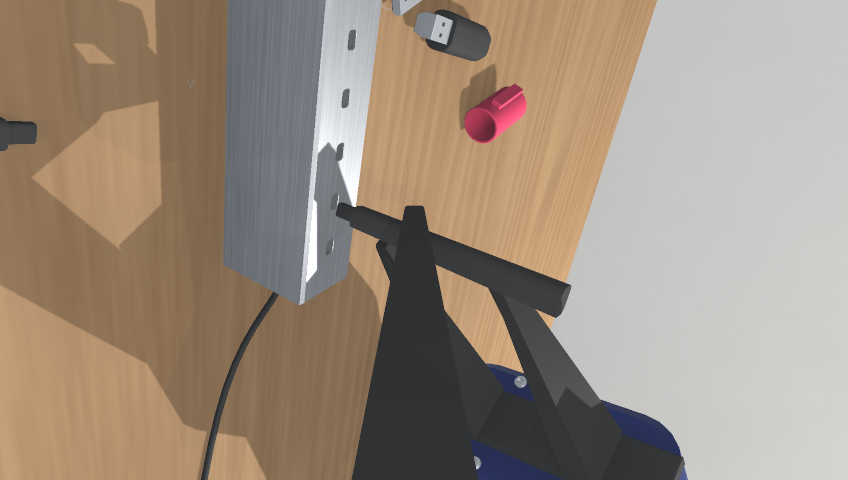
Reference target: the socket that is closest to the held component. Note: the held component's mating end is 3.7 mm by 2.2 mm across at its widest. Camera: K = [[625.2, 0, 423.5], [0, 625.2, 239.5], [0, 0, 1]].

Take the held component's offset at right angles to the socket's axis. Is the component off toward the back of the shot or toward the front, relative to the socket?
Toward the back
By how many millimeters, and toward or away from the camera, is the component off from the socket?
3.0 mm away from the camera.
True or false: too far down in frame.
True
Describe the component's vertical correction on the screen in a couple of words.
Move it up
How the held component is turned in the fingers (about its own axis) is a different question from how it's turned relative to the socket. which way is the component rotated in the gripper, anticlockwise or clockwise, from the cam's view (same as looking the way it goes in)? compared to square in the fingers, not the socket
clockwise
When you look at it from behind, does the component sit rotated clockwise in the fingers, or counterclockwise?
clockwise
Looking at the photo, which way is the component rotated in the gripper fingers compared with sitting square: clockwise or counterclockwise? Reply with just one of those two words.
clockwise
